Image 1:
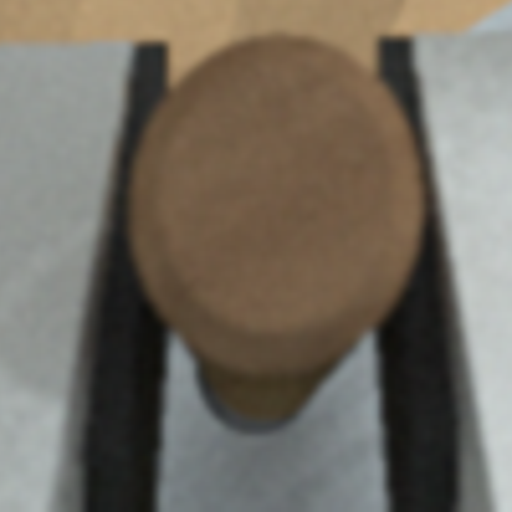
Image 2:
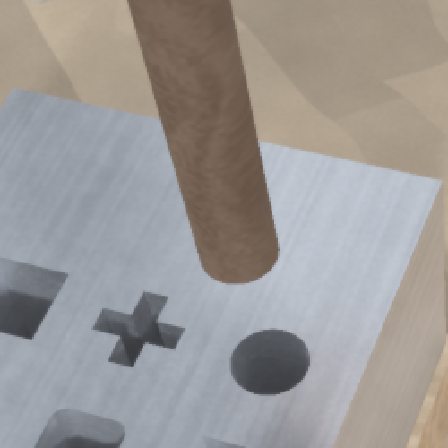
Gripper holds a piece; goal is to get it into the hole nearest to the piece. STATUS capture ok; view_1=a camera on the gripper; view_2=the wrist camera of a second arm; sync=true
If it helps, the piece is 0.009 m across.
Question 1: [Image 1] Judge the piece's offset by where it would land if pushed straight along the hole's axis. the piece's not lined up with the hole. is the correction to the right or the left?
to the left
